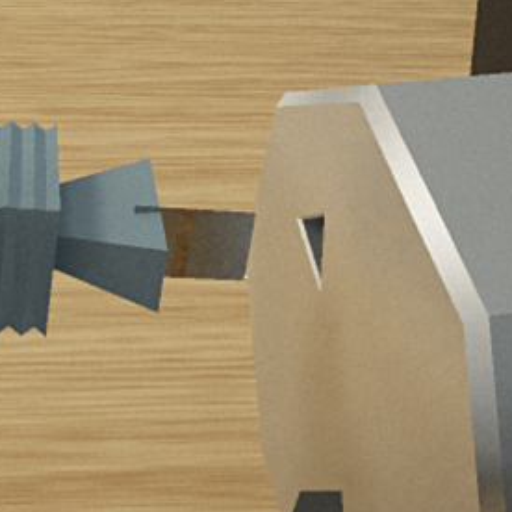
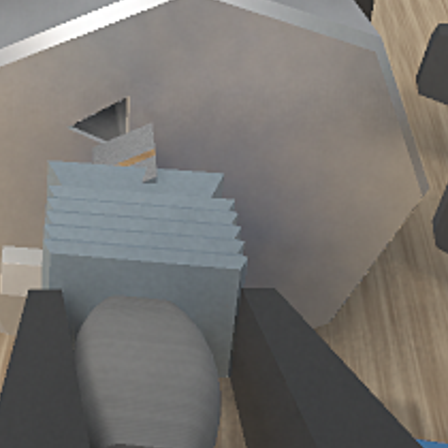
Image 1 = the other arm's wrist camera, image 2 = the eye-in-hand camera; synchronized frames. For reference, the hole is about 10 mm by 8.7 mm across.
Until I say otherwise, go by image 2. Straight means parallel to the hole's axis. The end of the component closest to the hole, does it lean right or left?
It leans right.
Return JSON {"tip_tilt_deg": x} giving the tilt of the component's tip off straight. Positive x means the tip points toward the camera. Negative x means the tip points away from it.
{"tip_tilt_deg": -9}
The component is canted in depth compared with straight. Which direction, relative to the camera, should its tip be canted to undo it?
Toward the camera
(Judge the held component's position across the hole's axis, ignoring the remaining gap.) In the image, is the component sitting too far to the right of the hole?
Yes
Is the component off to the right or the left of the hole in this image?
The right
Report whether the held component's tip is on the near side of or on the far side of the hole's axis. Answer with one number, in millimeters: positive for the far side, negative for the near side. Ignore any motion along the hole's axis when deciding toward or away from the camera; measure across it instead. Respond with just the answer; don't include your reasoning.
-2.4
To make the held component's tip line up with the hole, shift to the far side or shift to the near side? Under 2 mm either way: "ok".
far side
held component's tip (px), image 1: [246, 235]
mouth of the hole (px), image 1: [313, 240]
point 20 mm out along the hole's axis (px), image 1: [159, 259]
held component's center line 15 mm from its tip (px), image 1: [124, 229]
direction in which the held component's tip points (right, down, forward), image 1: [0.97, 0.08, 0.23]
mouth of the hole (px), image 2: [108, 126]
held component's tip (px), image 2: [130, 148]
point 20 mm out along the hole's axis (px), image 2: [128, 213]
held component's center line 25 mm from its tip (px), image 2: [136, 254]
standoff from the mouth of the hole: 9.6 mm
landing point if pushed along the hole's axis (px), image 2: [120, 110]
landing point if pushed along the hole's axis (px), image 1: [320, 227]
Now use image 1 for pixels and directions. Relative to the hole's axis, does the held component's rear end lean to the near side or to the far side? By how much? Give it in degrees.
3° to the far side
